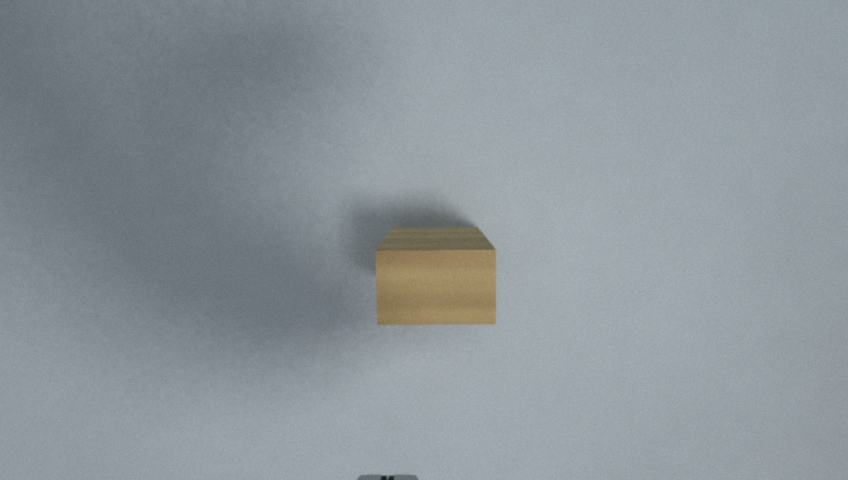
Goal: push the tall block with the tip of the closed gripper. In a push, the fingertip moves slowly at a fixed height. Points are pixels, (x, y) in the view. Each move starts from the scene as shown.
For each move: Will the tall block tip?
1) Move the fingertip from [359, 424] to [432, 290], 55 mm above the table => Yes
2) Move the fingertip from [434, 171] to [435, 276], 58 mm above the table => Yes
